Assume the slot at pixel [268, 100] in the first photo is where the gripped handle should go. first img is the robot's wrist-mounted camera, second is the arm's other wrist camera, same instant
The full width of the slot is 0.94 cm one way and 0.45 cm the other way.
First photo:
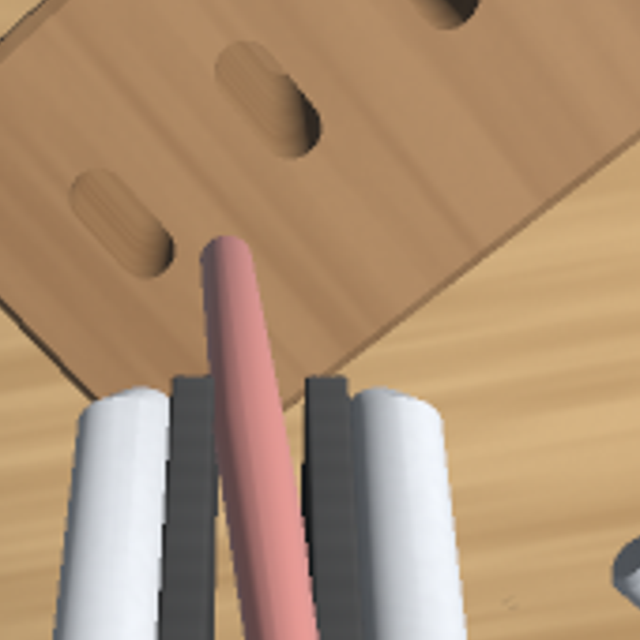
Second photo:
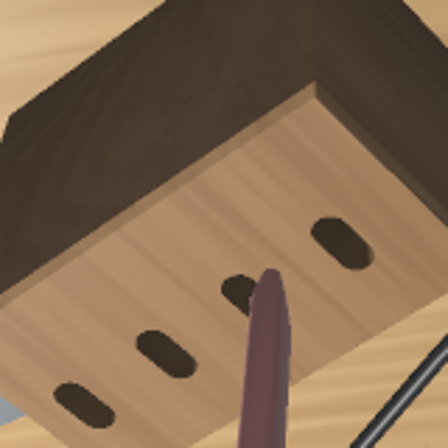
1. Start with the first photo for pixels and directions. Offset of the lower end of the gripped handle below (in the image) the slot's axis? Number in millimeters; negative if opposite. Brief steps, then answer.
Leading end at (230, 278), slot at (268, 100)
Gap along the axis ≈ 7.7 mm
Pushed straight in, it lands at (232, 247)
Its miss has a component of 147.0 px down in the image
Scale that way ≈ 13.68 px/mm
Offset = 147.0 / 13.68 = 10.7 mm
Final answer: 10.7
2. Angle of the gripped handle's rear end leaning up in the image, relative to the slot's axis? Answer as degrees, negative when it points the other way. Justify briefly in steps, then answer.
Leading end at (230, 278)
30 mm back along its center line: (254, 445)
If it were straight, that would be at (220, 454)
The difference has a component of 9.2 px up in the image
At about 17.77 px/mm, that's 9.2 / 17.77 = 0.5 mm
Its rear end leans asin(0.5 / 30) = 1° that way, so its leading end points down in the image
Final answer: 1
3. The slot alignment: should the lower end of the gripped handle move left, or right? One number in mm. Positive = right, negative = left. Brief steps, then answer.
Leading end at (230, 278), slot at (268, 100)
Gap along the axis ≈ 7.7 mm
Pushed straight in, it lands at (232, 247)
Its miss has a component of 36.2 px left
Scale that way ≈ 13.78 px/mm
Offset = 36.2 / 13.78 = 2.6 mm
Final answer: 2.6
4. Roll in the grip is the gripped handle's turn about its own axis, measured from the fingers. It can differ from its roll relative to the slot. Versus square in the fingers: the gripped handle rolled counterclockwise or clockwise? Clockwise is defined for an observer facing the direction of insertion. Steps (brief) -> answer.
Across its leading end, its midline runs from (215, 281) to (245, 276)
Square in the fingers, that would run from (215, 279) to (245, 278)
So it's rolled about 10° counterclockwise
Final answer: Counterclockwise
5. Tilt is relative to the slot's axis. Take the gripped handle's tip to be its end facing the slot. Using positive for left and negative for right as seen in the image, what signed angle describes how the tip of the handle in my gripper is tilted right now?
3°
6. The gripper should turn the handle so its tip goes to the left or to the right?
So the tip goes to the right.
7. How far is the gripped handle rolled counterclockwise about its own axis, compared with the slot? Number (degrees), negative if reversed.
-30
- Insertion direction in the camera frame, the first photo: [0.00, -0.45, 0.89]
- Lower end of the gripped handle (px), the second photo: (274, 285)
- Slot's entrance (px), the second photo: (252, 300)
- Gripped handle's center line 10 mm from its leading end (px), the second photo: (267, 365)
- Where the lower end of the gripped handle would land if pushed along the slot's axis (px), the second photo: (274, 232)
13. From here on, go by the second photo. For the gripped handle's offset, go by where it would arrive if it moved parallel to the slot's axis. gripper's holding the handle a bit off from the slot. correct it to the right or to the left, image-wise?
to the left
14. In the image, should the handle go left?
Yes
